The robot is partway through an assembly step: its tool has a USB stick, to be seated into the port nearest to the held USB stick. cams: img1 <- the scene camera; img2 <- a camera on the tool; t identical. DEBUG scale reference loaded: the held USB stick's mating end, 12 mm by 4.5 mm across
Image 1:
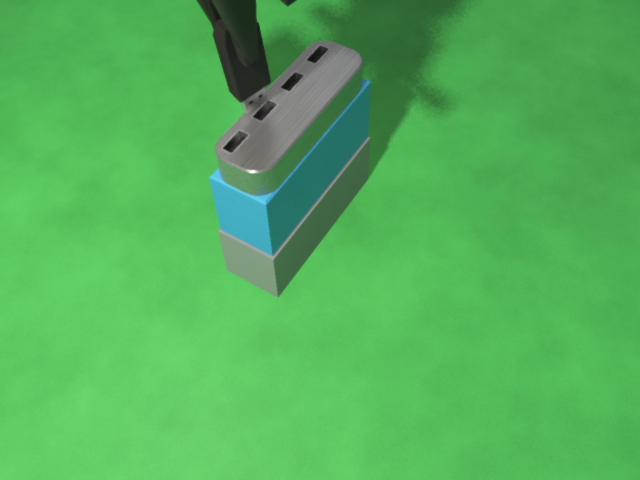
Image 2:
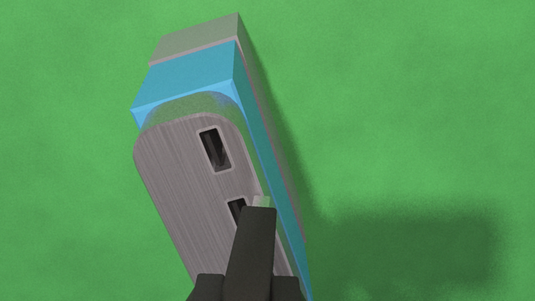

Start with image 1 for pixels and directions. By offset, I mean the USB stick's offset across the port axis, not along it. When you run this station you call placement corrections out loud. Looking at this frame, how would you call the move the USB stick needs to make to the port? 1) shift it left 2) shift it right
2

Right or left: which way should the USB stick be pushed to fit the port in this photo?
It should be pushed to the right.

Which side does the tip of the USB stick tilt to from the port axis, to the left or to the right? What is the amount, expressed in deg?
4.3° right

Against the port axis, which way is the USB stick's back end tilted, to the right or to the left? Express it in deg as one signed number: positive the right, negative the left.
-4.3

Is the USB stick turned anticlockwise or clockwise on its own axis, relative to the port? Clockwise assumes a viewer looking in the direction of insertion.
Clockwise

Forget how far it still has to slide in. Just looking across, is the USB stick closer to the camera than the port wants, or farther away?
farther away

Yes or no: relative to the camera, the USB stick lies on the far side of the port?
Yes

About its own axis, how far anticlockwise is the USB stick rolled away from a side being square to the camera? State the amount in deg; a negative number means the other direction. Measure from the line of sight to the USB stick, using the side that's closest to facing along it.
25.1

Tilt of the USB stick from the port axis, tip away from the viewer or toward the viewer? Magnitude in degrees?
9.6° away

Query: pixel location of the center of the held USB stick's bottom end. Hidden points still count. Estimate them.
(254, 104)

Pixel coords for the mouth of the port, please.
(264, 110)

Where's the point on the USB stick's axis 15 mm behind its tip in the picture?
(249, 82)

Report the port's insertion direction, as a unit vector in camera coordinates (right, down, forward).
[0.02, 0.59, 0.81]

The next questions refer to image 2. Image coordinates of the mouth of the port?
(242, 217)

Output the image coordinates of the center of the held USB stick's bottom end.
(261, 215)

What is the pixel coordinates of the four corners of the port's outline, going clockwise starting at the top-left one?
(226, 202), (243, 197), (257, 232), (240, 236)

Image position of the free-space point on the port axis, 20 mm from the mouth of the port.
(242, 264)

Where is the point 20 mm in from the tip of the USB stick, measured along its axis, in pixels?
(255, 251)

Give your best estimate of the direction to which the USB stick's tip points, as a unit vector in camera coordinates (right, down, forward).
[0.06, -0.33, 0.94]

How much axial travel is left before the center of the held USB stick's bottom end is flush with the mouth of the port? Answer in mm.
1.2 mm

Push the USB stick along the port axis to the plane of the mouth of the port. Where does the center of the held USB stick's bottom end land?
(261, 212)

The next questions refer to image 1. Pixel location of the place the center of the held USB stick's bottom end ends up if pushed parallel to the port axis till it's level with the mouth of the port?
(255, 106)
